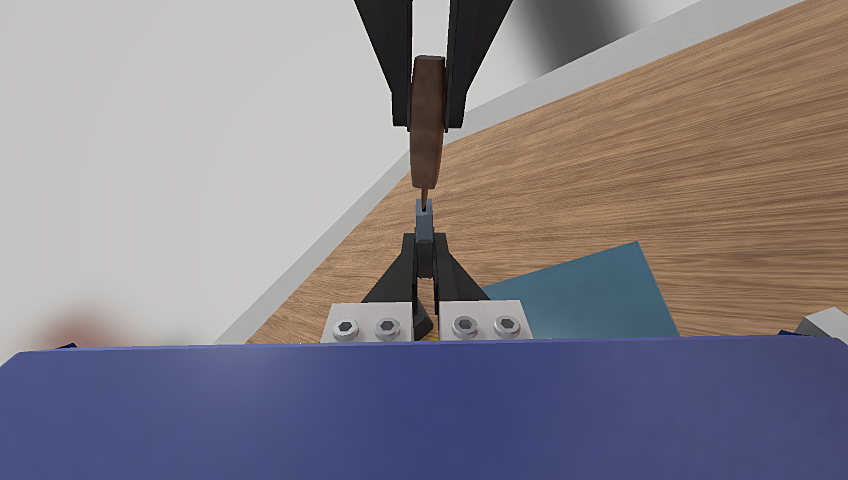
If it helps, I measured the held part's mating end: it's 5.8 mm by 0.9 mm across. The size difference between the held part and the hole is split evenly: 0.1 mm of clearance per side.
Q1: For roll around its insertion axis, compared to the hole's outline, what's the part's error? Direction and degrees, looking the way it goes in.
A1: Clockwise 13°
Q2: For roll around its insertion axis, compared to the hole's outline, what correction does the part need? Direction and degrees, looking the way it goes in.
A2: Counterclockwise 13°
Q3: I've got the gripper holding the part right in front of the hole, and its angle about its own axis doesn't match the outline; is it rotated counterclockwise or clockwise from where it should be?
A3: It's rotated 13° clockwise from where it should be.
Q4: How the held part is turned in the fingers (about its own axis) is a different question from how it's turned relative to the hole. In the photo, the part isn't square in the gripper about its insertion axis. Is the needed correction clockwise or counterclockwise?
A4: Counterclockwise
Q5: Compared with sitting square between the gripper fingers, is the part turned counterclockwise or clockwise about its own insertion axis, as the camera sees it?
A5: Clockwise
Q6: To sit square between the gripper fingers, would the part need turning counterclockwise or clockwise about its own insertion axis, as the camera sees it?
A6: Counterclockwise
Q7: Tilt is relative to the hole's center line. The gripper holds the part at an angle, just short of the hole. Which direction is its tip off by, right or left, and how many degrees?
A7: Left, 3 degrees
